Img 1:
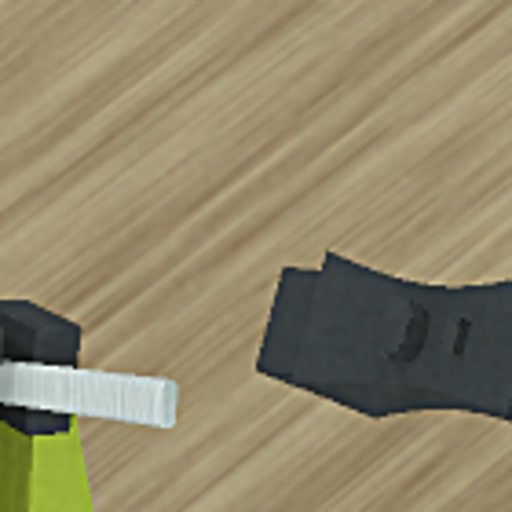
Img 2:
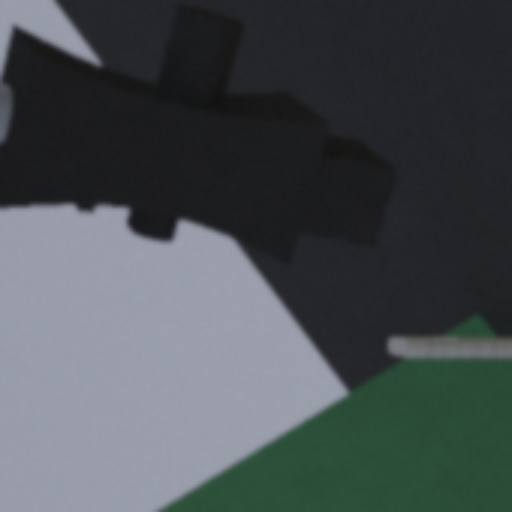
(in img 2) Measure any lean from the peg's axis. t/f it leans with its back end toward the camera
true
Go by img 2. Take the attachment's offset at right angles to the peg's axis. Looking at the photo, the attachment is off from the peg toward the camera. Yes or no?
No
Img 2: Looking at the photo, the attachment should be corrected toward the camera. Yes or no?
Yes
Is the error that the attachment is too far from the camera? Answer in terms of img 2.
Yes
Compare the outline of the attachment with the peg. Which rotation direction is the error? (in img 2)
Clockwise
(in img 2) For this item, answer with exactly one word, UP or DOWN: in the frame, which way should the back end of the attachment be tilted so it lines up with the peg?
DOWN
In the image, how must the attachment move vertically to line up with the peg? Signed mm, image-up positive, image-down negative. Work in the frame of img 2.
-15.7 mm
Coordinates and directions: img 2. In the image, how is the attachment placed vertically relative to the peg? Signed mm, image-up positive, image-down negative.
+15.7 mm
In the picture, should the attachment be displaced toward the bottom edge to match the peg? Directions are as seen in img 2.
Yes
